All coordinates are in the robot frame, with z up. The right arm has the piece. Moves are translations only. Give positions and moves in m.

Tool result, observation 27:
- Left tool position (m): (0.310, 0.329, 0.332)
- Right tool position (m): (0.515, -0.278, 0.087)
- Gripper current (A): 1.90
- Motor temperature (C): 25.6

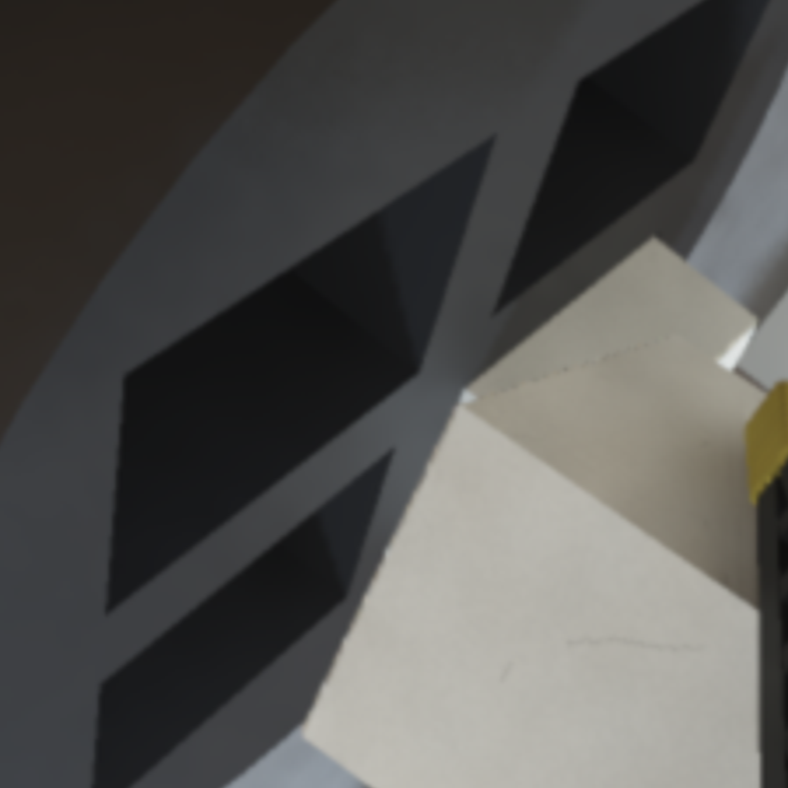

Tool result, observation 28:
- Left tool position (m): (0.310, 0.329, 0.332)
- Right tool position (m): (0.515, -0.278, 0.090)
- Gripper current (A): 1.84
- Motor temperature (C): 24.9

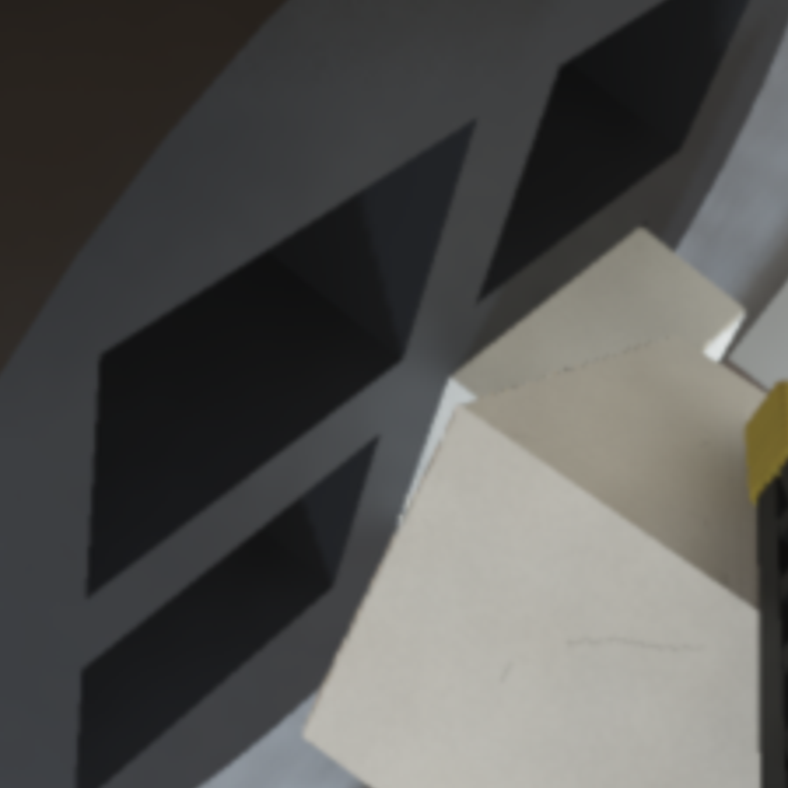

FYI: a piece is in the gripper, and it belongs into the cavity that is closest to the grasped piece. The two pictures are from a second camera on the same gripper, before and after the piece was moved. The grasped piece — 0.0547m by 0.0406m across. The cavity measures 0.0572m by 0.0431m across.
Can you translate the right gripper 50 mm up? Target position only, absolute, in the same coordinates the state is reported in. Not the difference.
(0.515, -0.278, 0.140)

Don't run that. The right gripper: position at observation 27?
(0.515, -0.278, 0.087)
